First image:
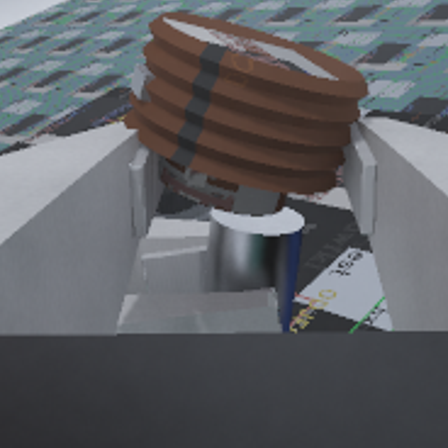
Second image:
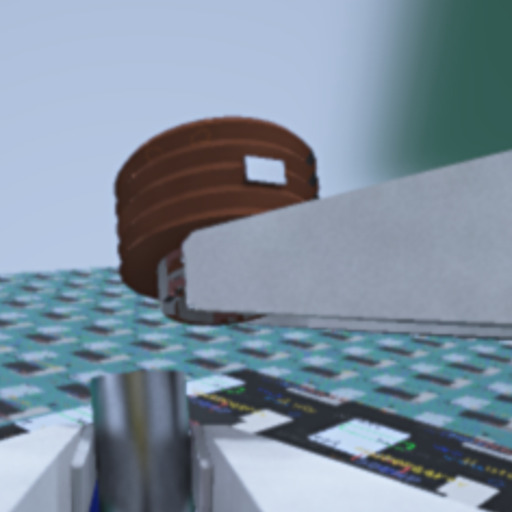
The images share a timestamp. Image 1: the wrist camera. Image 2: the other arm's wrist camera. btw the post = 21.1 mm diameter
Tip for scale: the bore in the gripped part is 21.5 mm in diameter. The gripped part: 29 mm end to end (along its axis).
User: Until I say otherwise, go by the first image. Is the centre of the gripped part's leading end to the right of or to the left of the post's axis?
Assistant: Left
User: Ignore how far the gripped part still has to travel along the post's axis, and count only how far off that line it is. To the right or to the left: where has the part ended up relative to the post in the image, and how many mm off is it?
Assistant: To the left, 8.6 mm
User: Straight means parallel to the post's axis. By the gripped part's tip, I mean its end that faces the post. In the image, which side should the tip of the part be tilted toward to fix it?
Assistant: Right
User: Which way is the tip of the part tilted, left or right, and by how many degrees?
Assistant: Left, 11 degrees
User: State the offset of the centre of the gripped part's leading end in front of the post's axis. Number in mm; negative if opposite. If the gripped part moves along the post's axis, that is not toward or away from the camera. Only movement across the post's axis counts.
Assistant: 19.4
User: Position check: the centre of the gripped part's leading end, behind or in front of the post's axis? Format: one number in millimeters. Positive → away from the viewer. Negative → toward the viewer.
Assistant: -19.4
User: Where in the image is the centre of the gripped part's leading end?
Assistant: (219, 186)
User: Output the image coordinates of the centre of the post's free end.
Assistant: (257, 216)
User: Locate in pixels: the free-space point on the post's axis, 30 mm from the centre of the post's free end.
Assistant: (273, 85)
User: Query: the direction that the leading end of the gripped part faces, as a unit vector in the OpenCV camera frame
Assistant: [-0.29, 0.92, 0.27]
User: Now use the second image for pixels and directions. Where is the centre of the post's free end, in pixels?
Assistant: (137, 376)
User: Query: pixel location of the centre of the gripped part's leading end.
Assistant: (224, 304)
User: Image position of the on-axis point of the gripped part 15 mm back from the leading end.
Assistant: (218, 236)
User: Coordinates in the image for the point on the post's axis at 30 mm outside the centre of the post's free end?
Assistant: (127, 239)
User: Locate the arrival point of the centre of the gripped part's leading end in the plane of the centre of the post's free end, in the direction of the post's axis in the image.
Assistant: (228, 365)
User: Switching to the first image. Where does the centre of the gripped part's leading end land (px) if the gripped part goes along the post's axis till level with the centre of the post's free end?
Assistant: (213, 245)
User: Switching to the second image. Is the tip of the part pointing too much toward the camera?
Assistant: Yes
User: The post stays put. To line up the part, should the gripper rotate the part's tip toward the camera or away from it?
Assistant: Rotate the tip 11° away from the camera.
